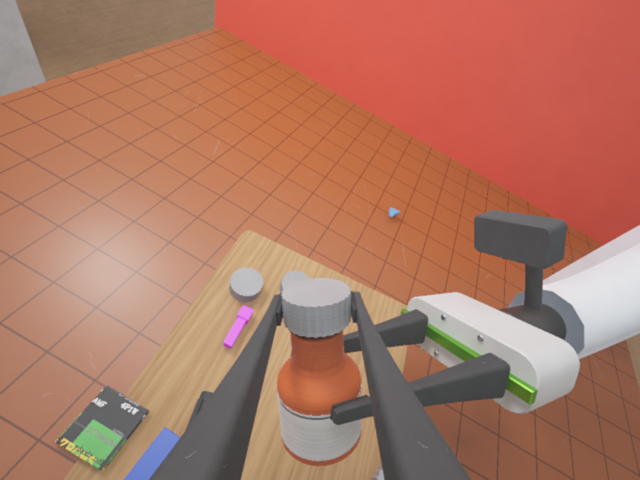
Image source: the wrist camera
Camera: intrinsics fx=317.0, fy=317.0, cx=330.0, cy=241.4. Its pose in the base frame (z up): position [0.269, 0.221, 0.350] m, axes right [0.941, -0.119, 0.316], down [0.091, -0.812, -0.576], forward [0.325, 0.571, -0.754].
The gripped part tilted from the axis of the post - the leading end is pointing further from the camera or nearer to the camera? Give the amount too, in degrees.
nearer, 1°
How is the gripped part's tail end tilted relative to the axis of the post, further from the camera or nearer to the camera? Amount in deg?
further, 1°
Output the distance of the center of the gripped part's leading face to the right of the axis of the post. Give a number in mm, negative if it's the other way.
0.7
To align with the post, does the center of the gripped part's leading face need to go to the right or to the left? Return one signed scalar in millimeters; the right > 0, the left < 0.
-0.7
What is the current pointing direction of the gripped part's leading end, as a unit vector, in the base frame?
[0.20, -0.63, -0.75]
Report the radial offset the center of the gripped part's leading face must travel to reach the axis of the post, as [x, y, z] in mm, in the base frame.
[-0.7, -0.3, 0.0]
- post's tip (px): [316, 325]
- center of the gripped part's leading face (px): [317, 318]
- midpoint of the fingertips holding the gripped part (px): [317, 298]
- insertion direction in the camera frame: [0.03, 0.96, 0.28]
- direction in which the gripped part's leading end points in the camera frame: [0.03, 0.96, 0.27]
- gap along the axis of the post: 4.3 mm
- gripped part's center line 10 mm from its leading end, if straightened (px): [316, 302]
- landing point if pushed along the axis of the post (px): [317, 325]
